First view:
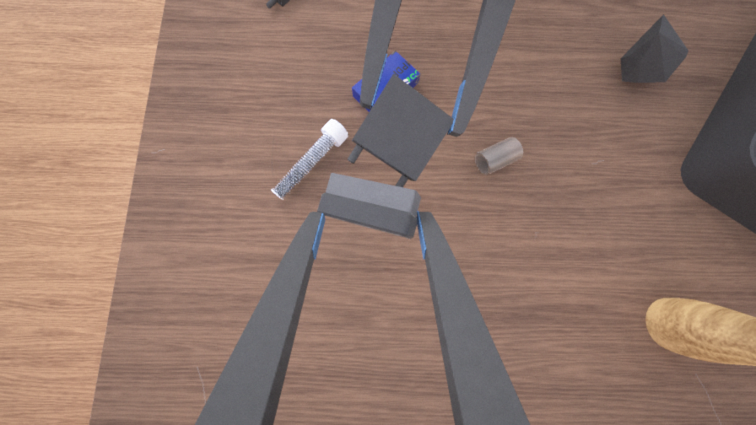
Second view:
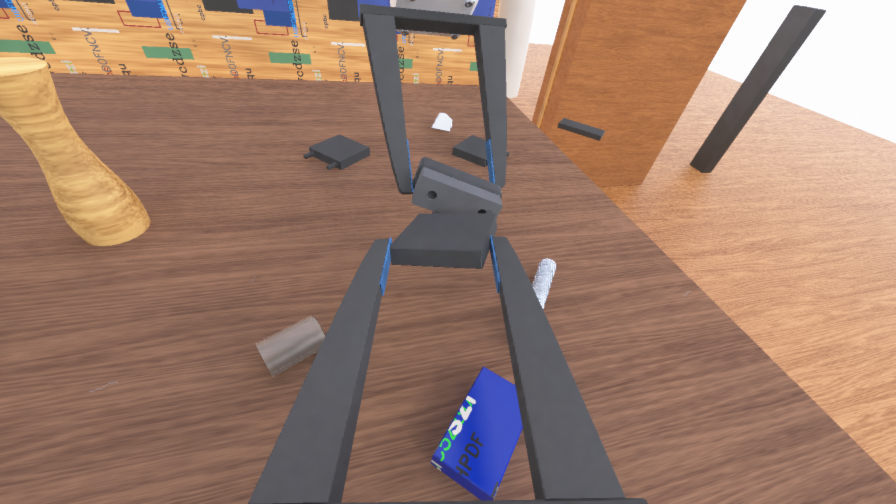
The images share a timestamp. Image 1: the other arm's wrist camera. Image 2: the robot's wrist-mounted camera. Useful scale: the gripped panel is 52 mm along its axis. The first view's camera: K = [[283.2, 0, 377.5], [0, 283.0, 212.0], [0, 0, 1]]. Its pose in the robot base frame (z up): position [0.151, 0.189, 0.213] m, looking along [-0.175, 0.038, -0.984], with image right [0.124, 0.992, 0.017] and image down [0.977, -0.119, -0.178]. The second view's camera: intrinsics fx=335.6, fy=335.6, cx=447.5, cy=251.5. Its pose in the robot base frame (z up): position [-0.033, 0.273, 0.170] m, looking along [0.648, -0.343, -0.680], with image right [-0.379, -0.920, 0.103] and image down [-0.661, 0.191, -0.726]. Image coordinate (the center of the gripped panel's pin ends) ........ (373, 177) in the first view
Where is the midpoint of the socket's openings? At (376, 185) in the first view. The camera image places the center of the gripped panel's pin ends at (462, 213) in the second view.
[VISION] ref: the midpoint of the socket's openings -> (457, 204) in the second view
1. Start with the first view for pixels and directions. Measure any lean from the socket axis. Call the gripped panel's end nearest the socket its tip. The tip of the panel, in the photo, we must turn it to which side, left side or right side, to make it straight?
right
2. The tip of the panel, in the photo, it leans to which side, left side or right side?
left
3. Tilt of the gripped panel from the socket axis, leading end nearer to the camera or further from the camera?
Further
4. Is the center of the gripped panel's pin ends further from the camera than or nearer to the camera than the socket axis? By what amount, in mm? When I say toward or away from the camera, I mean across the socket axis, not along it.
Further, 3.0 mm
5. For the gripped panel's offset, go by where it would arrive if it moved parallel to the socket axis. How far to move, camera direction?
3.0 mm toward the camera.
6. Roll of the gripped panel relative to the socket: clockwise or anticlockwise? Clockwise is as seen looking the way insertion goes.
Anticlockwise
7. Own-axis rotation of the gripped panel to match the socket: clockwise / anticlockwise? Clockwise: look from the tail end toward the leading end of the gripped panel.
Clockwise
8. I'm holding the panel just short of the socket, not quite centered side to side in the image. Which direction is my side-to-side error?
Leftward.
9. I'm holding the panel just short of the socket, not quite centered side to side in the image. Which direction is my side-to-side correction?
Rightward.
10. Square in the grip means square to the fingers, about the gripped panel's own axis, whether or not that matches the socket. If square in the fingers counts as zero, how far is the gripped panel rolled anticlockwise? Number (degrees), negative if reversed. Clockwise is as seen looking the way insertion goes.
6
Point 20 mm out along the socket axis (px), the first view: (385, 151)
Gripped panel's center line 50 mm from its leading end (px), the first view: (420, 102)
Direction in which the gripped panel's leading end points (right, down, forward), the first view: [-0.54, 0.84, 0.04]
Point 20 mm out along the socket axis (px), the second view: (458, 223)
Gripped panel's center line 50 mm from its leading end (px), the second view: (435, 255)
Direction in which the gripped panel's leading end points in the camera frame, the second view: [0.27, -0.47, 0.84]
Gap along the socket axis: 4.8 mm
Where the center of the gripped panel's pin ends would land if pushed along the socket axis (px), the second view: (461, 209)
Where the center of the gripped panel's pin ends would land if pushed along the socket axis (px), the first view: (371, 184)
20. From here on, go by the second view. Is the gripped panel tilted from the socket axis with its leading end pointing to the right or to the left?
Right
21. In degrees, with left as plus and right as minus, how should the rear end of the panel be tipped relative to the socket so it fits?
-16°
